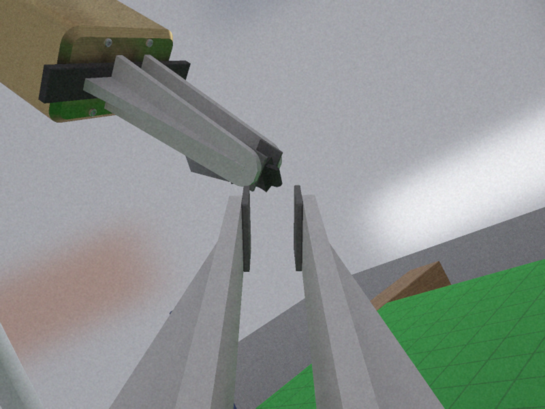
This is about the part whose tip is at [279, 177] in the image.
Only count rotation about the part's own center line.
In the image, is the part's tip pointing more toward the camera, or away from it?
Toward

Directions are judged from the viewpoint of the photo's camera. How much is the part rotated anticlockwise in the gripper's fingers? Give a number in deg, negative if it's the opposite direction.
27

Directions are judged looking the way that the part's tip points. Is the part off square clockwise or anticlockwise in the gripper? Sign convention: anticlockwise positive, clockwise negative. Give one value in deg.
-27

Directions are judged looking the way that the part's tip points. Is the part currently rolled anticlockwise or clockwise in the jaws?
Clockwise
